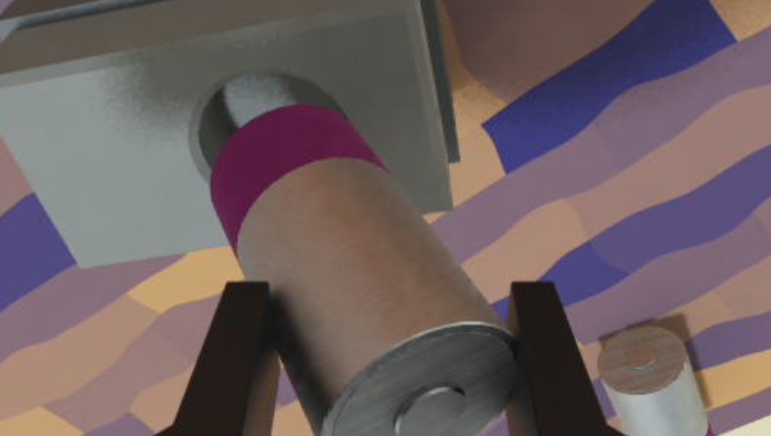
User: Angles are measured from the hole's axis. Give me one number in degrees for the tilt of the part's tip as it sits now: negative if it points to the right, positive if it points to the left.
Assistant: +24°

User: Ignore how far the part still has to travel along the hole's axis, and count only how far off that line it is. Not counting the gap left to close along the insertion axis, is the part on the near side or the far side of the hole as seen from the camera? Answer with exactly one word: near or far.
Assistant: near

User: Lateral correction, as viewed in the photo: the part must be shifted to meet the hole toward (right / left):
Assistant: Left

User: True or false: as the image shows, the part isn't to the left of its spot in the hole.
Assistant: True
